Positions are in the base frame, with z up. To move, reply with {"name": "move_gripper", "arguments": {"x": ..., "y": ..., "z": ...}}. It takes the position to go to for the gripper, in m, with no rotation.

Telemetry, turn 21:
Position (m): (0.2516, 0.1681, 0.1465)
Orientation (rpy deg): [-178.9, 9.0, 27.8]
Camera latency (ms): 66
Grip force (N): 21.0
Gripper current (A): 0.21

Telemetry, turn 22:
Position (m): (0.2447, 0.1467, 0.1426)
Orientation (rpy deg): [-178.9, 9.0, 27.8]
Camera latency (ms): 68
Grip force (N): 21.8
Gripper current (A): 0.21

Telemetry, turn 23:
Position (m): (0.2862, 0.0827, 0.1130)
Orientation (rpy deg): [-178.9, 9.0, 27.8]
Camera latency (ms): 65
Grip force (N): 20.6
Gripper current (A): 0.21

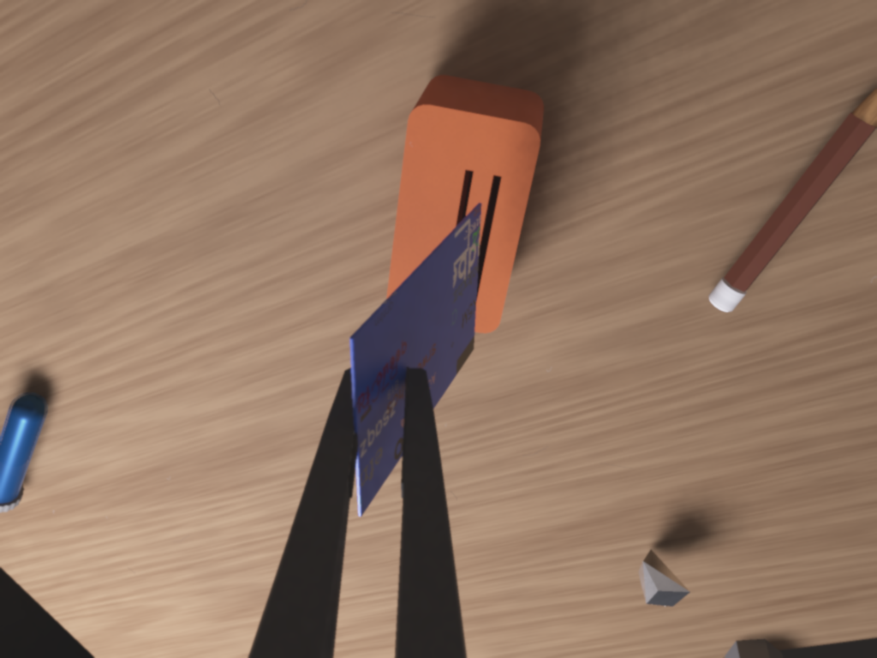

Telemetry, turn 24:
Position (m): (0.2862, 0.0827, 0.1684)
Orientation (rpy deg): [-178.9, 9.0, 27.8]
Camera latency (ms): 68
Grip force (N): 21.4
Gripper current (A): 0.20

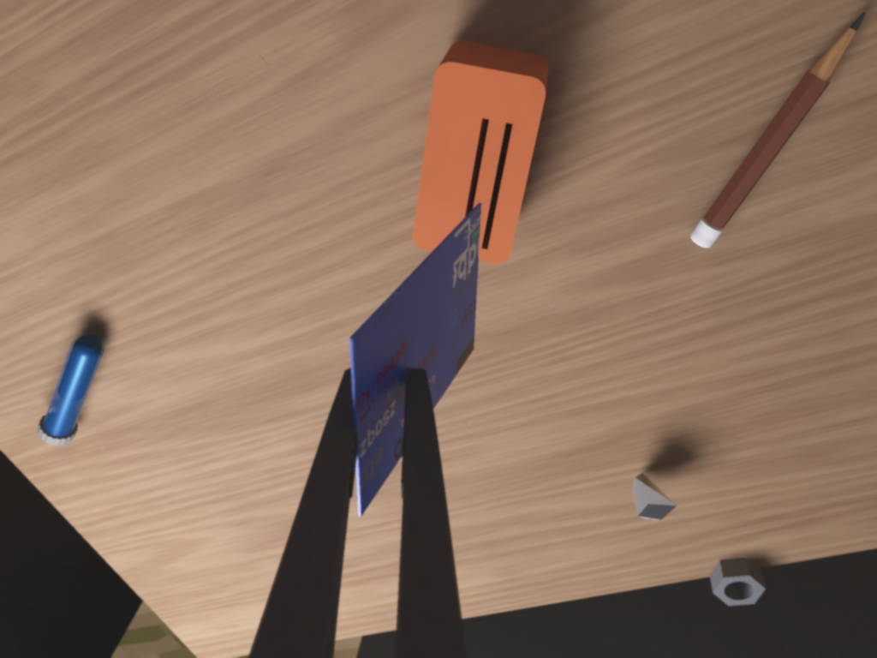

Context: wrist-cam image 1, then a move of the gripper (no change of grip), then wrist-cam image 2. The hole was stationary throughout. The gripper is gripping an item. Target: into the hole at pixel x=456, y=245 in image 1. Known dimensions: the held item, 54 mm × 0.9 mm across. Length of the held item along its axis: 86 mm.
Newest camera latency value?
68 ms
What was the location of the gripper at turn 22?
(0.2447, 0.1467, 0.1426)
